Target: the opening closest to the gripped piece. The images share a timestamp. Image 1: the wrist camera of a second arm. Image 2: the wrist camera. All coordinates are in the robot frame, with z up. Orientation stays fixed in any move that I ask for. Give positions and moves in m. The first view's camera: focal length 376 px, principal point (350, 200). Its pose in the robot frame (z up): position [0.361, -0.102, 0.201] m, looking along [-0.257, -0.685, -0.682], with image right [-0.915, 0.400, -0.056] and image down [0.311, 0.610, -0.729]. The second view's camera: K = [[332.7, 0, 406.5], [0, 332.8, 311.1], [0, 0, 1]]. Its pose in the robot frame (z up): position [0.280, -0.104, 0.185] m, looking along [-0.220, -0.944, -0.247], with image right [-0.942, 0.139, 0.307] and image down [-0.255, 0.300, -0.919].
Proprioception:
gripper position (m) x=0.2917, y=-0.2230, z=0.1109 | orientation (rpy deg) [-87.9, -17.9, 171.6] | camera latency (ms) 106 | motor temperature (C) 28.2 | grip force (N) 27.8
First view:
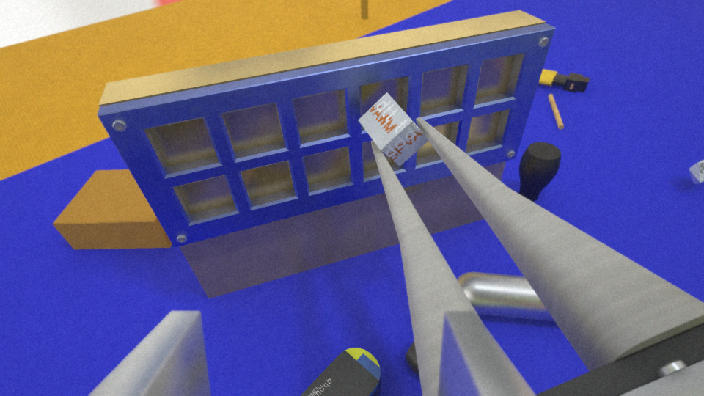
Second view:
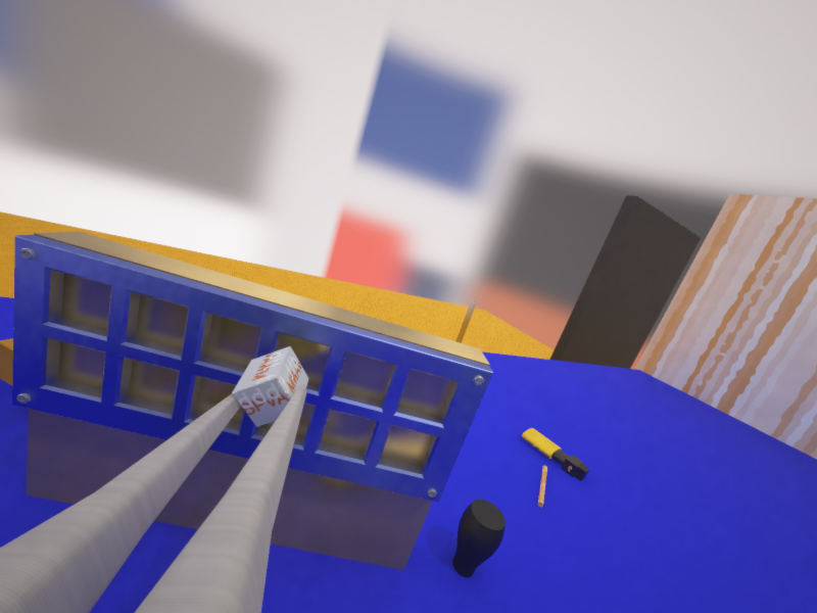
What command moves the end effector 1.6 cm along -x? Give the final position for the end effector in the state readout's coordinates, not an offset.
x=0.2757, y=-0.2230, z=0.1109

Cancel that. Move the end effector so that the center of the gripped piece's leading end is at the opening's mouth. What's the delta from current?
x=-0.0057, y=-0.0073, z=0.0000

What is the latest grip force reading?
27.8 N
